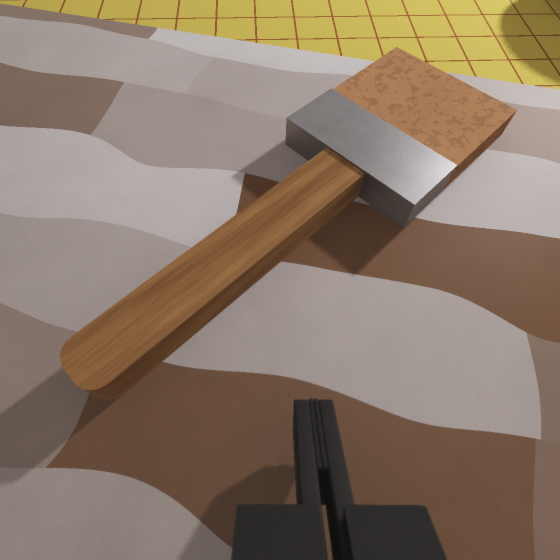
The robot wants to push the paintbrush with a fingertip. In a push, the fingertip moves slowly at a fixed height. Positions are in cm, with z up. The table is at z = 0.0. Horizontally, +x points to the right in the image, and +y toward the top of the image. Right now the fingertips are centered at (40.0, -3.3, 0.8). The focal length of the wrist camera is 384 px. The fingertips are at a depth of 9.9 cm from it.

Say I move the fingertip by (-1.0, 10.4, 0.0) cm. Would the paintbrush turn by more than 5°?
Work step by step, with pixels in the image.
The push goes from (312, 414) to (275, 135).
In the image, it goes mostly up.
The center of mass is at (348, 167). Projected to the push's height, it's at (349, 163).
The push's line passes left of the center of mass.
Pushing up, left of the center of mass, turns it clockwise.
Answer: Yes

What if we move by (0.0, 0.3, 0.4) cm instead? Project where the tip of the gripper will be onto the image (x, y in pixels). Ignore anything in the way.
(313, 400)
